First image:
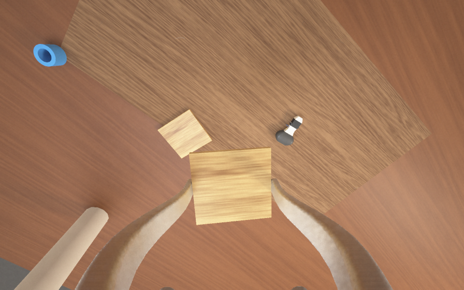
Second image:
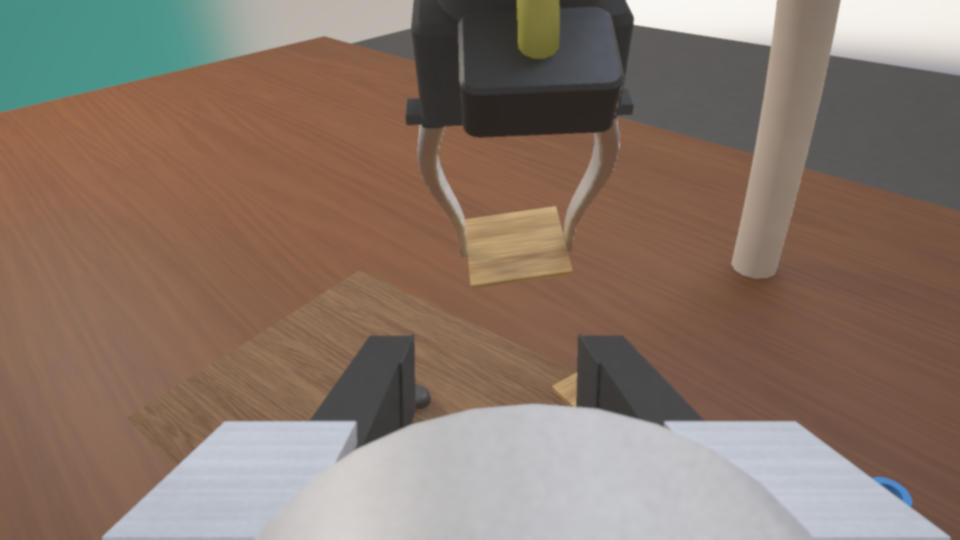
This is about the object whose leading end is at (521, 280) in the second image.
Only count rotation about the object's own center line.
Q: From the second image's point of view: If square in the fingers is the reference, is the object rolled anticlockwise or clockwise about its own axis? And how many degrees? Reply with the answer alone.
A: Anticlockwise, 5°
